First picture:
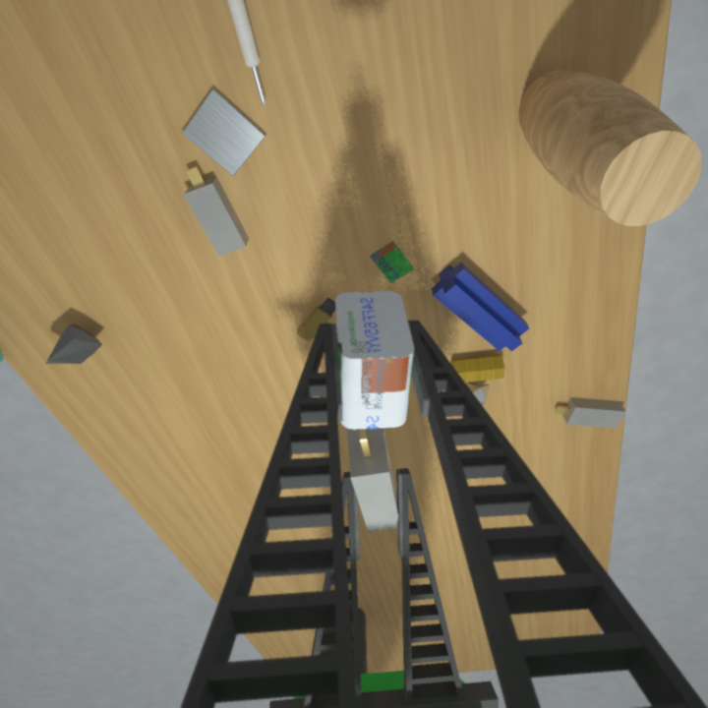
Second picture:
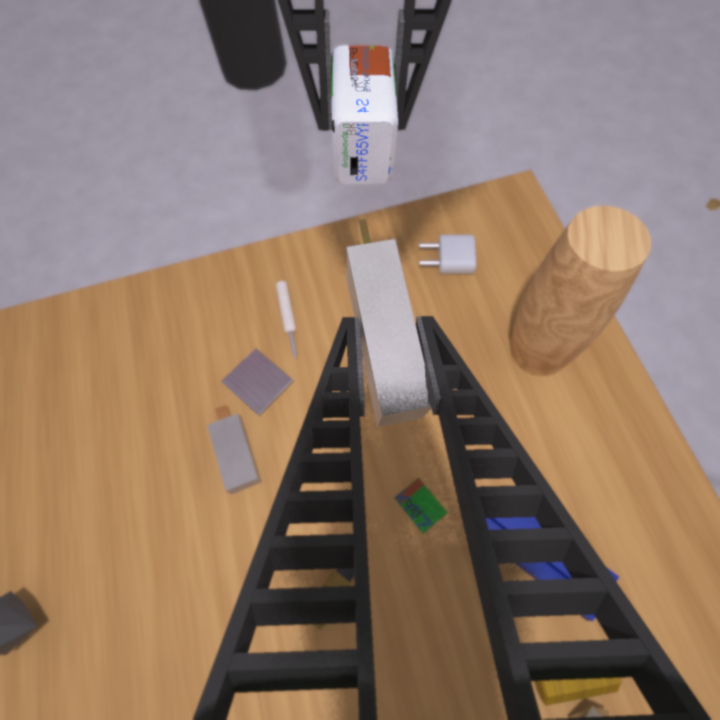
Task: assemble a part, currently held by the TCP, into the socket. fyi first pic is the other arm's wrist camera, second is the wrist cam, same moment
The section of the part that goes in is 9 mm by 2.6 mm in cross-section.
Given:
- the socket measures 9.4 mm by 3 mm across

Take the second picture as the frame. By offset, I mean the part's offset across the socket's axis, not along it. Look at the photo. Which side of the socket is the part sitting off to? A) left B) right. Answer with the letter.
B

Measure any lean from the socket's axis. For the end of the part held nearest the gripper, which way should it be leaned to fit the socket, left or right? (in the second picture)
left

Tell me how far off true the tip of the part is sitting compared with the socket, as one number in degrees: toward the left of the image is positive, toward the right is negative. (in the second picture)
9°

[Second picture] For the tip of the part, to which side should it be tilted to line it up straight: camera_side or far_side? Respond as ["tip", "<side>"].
["tip", "far_side"]

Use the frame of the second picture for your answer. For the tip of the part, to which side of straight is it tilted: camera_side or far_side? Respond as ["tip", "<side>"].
["tip", "camera_side"]
